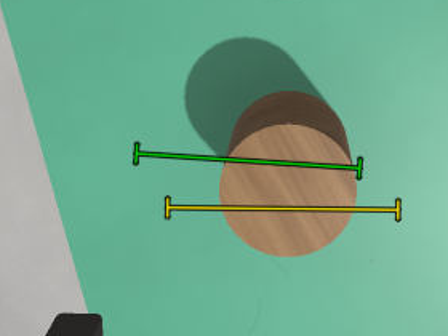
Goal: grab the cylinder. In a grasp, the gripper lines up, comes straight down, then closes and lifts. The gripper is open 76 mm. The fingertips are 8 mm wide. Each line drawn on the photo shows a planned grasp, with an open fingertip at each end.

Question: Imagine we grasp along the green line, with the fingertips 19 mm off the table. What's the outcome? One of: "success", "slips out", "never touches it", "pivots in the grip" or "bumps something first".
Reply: success
